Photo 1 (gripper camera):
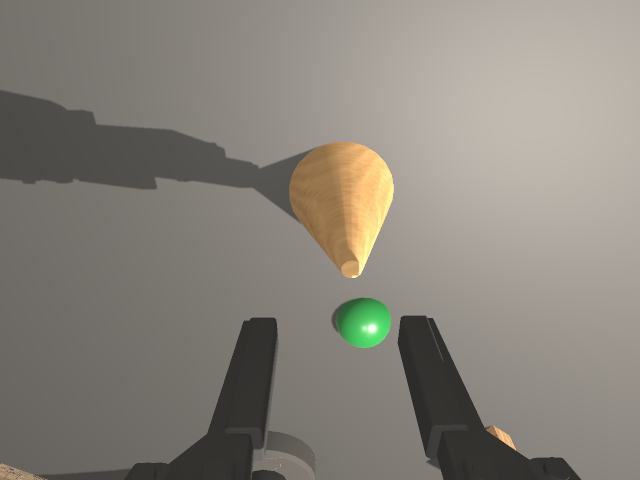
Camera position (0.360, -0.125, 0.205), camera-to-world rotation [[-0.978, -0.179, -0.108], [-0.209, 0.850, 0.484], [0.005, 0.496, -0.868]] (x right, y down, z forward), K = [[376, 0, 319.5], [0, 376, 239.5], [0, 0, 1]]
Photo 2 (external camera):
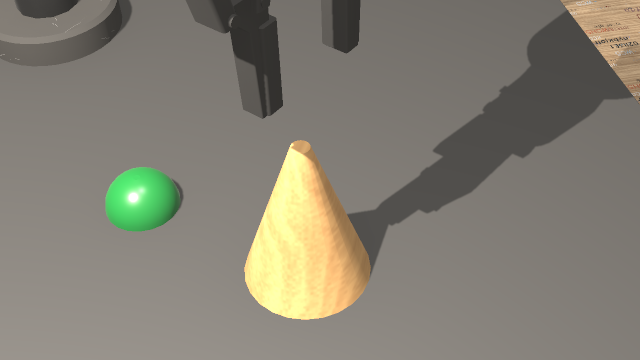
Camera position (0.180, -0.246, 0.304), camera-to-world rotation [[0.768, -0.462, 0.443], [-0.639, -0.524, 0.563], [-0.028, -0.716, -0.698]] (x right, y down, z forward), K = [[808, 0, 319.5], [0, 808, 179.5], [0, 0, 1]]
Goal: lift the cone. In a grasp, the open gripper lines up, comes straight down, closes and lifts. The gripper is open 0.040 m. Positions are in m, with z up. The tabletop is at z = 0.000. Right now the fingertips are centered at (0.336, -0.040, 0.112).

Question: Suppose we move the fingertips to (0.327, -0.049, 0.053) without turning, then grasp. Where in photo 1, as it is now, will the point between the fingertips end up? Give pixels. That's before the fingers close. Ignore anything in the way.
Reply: (354, 229)

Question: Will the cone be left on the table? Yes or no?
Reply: No

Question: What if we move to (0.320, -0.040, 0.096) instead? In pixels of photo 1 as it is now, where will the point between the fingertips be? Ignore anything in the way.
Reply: (378, 308)

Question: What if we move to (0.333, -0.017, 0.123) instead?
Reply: (332, 405)

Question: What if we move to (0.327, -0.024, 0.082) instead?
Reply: (344, 314)

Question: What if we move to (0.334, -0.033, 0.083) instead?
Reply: (335, 295)
